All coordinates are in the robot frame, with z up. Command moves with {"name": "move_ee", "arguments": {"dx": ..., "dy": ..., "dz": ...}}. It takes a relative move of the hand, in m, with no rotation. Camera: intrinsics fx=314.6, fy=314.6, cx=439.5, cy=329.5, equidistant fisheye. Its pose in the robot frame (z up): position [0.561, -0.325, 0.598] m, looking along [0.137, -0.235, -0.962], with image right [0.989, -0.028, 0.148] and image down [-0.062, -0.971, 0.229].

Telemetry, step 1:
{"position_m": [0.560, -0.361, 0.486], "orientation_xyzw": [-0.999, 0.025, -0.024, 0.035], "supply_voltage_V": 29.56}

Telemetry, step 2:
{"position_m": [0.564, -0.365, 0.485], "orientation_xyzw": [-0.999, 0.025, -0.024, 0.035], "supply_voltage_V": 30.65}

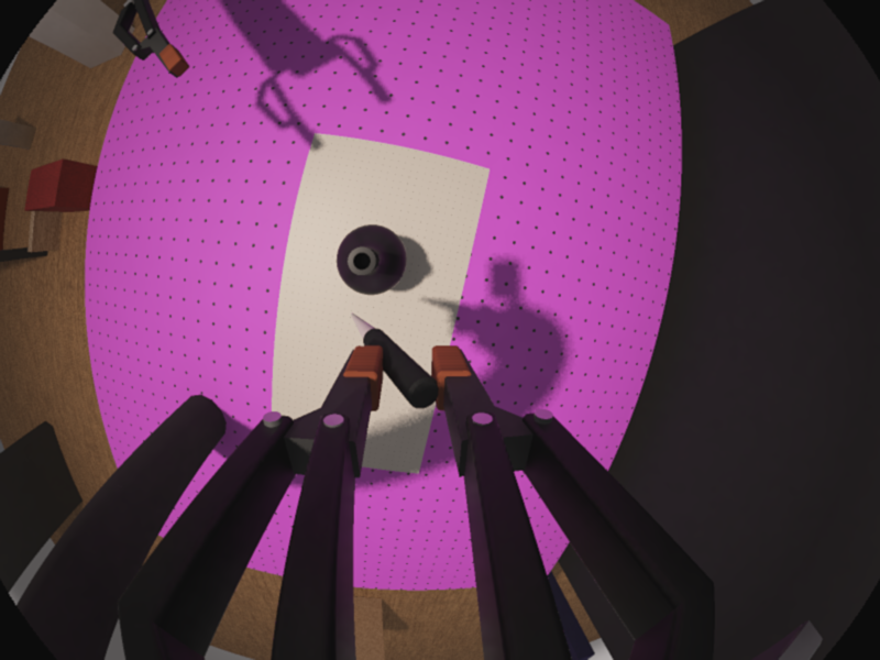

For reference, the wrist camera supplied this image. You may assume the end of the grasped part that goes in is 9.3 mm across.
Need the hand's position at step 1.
[0.560, -0.361, 0.486]
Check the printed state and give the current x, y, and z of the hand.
[0.564, -0.365, 0.485]
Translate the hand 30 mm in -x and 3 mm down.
{"name": "move_ee", "arguments": {"dx": -0.030, "dy": 0.000, "dz": -0.003}}
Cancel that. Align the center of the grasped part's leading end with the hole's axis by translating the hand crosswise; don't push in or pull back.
{"name": "move_ee", "arguments": {"dx": 0.007, "dy": 0.031, "dz": 0.000}}
